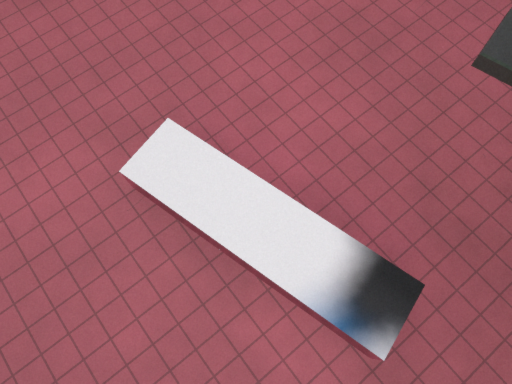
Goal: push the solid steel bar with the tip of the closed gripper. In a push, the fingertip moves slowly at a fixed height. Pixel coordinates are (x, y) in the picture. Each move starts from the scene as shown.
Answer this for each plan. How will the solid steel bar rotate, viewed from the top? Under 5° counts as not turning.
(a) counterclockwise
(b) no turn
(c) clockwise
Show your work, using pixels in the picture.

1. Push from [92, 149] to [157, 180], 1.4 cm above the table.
Center of mass: [262, 230]
Looking along the push, its line passes 0.1 cm right of the center of mass.
That leaves almost no lever to turn it.
Answer: b

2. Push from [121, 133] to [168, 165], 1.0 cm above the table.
Center of mass: [262, 230]
The line of the push goes through the center of mass.
That leaves almost no lever to turn it.
Answer: b

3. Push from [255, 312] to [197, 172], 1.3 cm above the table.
Center of mass: [262, 230]
Looking along the push, its line passes 1.7 cm left of the center of mass.
Pushing on the left turns it clockwise.
Answer: c

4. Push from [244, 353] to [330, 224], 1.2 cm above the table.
Center of mass: [262, 230]
Looking along the push, its line passes 2.4 cm right of the center of mass.
Pushing on the right turns it counterclockwise.
Answer: a

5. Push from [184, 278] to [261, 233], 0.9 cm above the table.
Center of mass: [262, 230]
Looking along the push, its line passes 0.1 cm right of the center of mass.
That leaves almost no lever to turn it.
Answer: b

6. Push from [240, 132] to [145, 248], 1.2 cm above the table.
Center of mass: [262, 230]
Looking along the push, its line passes 3.8 cm right of the center of mass.
Pushing on the right turns it counterclockwise.
Answer: a

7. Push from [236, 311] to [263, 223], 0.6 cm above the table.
Center of mass: [262, 230]
Looking along the push, its line passes 0.1 cm left of the center of mass.
That leaves almost no lever to turn it.
Answer: b

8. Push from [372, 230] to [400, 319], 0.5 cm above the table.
Center of mass: [262, 230]
Looking along the push, its line passes 5.1 cm left of the center of mass.
Pushing on the left turns it clockwise.
Answer: c
